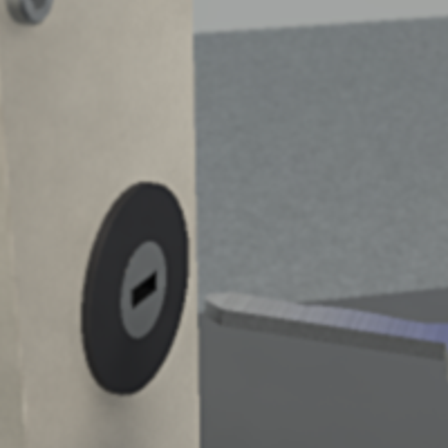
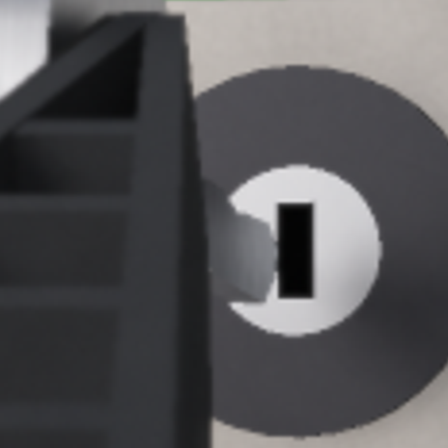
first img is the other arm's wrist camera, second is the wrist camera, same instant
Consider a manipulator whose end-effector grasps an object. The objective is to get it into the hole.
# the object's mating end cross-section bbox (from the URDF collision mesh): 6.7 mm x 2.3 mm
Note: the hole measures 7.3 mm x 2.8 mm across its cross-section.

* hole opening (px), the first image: (144, 289)
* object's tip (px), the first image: (206, 304)
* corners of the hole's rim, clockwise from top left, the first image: (130, 289), (156, 270), (156, 289), (131, 310)
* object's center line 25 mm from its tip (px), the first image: (407, 334)
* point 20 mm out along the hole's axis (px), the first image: (288, 314)
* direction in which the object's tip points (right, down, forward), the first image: [-0.94, -0.13, 0.32]
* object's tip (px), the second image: (260, 262)
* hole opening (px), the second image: (295, 250)
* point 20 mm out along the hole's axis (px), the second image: (218, 240)
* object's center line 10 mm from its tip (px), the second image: (226, 239)
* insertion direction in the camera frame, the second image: [0.02, 0.06, 1.00]
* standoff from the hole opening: 10 mm
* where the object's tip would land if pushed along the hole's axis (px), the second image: (295, 266)
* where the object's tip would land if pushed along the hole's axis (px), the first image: (139, 292)
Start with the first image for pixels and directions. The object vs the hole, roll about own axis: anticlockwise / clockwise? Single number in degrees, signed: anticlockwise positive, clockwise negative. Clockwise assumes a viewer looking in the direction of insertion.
-2
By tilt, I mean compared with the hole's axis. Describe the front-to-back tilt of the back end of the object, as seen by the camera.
Leaning away from the camera
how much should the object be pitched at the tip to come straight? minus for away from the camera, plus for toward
-7°
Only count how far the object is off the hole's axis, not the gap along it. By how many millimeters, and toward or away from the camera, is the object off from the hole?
1 mm toward the camera.
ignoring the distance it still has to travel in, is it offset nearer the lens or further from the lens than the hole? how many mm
nearer the lens, 1 mm
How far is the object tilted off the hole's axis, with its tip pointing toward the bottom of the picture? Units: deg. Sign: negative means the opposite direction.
1
